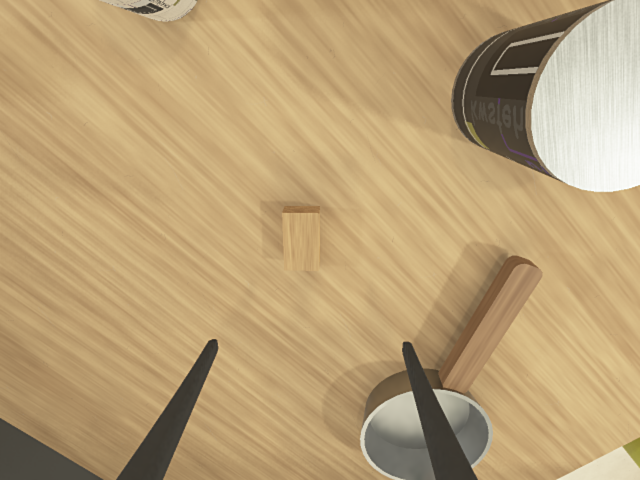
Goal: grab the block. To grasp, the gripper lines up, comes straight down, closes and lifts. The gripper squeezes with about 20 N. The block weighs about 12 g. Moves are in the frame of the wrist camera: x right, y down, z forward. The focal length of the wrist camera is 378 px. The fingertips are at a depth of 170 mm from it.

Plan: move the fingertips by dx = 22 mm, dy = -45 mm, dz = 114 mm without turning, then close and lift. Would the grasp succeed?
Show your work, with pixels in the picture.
Open fingertips: (287, 243) and (398, 243)
Their height above the table: 10 mm
Way in: a finger hits the block at (287, 249).
Answer: No.

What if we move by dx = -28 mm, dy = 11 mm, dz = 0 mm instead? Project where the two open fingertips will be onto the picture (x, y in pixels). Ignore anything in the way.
(155, 367) and (338, 370)

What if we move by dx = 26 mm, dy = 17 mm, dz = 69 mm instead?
(287, 341) and (419, 343)

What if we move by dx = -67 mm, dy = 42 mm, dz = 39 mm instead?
(116, 400) and (264, 402)

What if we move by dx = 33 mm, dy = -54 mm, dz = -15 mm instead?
(288, 223) and (491, 223)

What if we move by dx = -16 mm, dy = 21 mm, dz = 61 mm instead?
(218, 351) and (354, 353)

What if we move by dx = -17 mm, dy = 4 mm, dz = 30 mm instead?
(201, 336) and (357, 338)

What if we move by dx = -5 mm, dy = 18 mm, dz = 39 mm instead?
(228, 358) and (378, 360)

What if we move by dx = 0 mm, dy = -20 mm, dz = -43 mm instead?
(184, 320) and (430, 322)
